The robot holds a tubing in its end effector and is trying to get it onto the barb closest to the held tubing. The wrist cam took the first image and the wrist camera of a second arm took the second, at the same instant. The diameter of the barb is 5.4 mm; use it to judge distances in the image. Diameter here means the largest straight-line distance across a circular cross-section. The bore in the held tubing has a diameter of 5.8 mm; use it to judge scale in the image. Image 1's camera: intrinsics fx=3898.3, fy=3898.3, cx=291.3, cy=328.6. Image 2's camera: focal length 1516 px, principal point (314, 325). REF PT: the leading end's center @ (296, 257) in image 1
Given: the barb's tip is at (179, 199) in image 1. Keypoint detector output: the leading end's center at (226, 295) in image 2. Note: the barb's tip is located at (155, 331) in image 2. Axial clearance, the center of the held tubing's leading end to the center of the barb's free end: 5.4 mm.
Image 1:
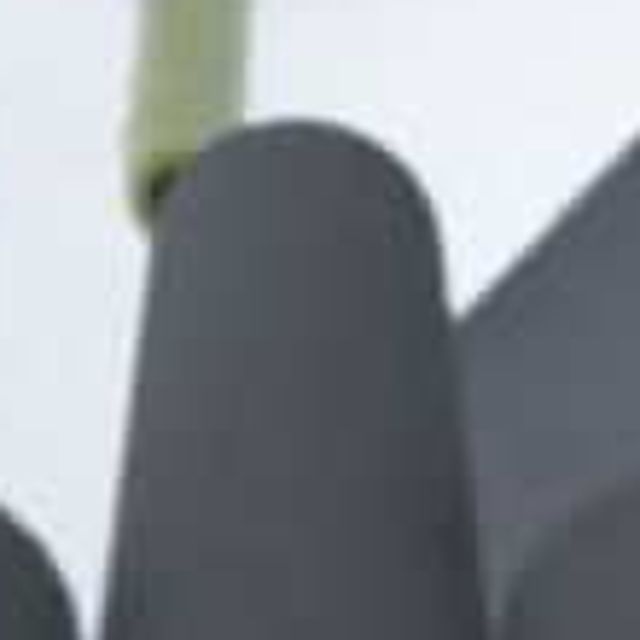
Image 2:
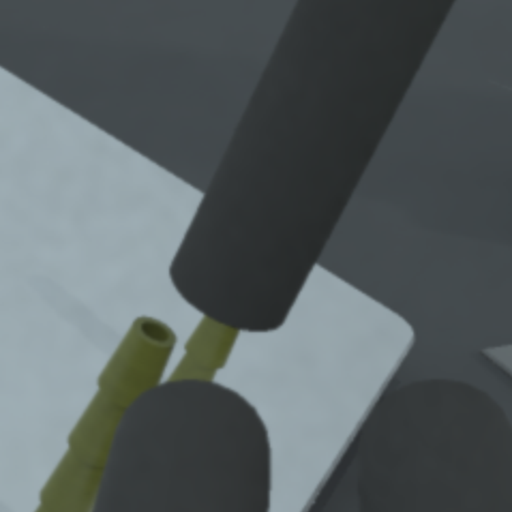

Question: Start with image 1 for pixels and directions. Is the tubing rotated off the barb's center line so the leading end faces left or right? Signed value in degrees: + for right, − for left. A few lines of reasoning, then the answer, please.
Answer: Leading end at (296, 257)
30 mm back along its center line: (293, 548)
If it were straight, that would be at (297, 583)
The difference has a component of 4.9 px left
At about 33.07 px/mm, that's 4.9 / 33.07 = 0.1 mm
Its tail end leans asin(0.1 / 30) = 0° that way
Answer: 0
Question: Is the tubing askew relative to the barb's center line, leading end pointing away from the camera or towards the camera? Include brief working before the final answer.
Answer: If it were straight, the tubing would be seen about 19° from end-on
It's seen about 17° from end-on
Its tail end leans 19 - 17 = 2° towards the camera, so its leading end points away from the camera
Answer: Away
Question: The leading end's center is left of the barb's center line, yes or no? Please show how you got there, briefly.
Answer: Leading end at (296, 257), barb at (179, 199)
Gap along the axis ≈ 5.4 mm
Pushed straight on, it lands at (296, 211)
Its miss has a component of 118.2 px right
Scale that way ≈ 25.78 px/mm
Offset = 118.2 / 25.78 = 4.6 mm
Answer: No
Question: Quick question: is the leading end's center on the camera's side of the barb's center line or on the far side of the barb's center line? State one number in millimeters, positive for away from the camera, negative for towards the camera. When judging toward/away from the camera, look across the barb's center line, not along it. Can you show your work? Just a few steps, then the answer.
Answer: Image 1: leading end at (296, 257), barb at (179, 199)
Image 2: leading end at (226, 295), barb at (155, 331)
Let g be the gap along the axis, d the offset away from image 1's camera, and s the offset to the right in image 1
s ≈ 4.6 mm
In image 1 it looks 1.8 mm out along the axis: 0.32 g + 0.95 d - 0.05 s = 1.8
In image 2 it looks 5.7 mm out along the axis: 0.86 g - 0.44 d + 0.25 s = 5.7
Solving: g = 5.4 mm, d = 0.3 mm
Answer: 0.3
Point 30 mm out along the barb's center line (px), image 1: (152, 499)
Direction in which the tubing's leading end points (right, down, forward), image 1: [0.00, -0.31, 0.95]
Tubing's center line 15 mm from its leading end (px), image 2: (298, 152)
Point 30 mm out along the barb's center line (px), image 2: (305, 42)
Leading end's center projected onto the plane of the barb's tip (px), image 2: (201, 342)
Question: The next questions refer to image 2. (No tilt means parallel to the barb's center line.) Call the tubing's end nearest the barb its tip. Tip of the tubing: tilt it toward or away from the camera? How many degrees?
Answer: Away, 2°
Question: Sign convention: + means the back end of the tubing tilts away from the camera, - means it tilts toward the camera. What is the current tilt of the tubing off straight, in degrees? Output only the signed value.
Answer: +2
